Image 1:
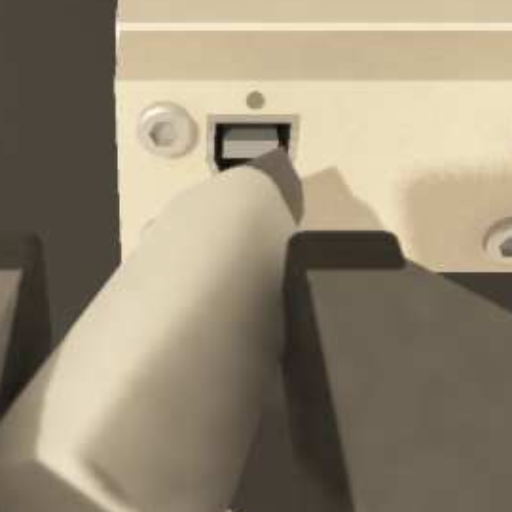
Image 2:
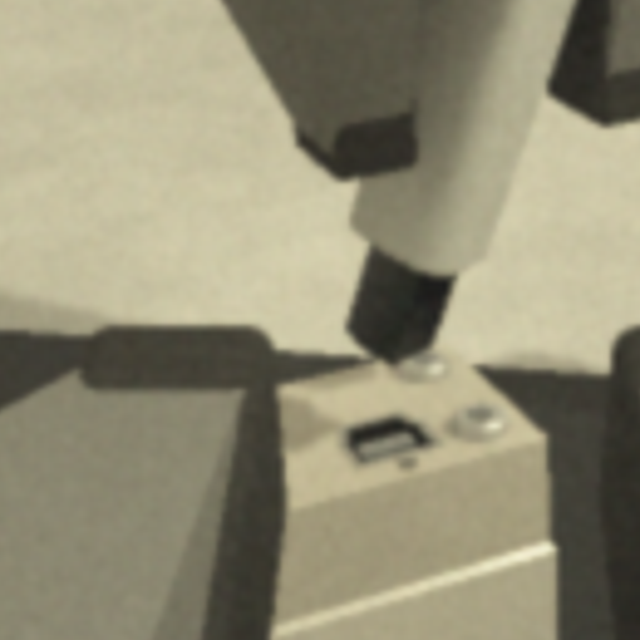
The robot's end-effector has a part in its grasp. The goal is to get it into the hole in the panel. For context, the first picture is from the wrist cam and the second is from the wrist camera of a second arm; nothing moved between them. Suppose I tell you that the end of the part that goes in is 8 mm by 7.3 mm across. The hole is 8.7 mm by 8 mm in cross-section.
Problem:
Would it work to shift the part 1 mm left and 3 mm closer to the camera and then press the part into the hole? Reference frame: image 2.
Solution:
Not yet. That move goes the wrong way. Swing the part's rear end 19.5° left and 4.3° farther from the camera, pivoting on its tip. Roll it 32.0° clockwise, as seen from its rear end. Move the part 1 mm left and 3 mm farther from the camera. Then guide it straight in.

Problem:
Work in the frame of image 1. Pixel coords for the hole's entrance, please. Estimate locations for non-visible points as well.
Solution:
(251, 152)

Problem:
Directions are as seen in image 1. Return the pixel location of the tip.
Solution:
(264, 191)

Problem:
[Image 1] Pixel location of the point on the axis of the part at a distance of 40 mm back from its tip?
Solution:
(145, 411)

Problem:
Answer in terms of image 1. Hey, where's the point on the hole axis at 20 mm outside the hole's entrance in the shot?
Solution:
(265, 255)

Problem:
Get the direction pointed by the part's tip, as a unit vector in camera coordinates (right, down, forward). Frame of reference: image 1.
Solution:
[0.29, -0.46, 0.84]

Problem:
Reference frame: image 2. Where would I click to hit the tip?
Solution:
(385, 341)

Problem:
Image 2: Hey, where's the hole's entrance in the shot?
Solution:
(384, 437)

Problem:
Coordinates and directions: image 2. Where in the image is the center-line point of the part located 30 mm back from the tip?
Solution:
(469, 75)

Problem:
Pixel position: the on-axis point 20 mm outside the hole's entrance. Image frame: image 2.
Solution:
(370, 273)

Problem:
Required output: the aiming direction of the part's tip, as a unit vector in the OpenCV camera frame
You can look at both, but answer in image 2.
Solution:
[-0.28, 0.80, 0.52]

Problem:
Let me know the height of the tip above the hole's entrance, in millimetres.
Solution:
13 mm

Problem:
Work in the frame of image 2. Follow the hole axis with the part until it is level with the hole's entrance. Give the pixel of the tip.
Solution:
(394, 451)

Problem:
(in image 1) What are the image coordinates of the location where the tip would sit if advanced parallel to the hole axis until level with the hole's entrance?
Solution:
(254, 127)

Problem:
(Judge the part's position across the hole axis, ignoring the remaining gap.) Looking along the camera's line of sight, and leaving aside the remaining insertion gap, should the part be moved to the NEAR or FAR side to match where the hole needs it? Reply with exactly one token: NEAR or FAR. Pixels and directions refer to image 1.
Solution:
FAR
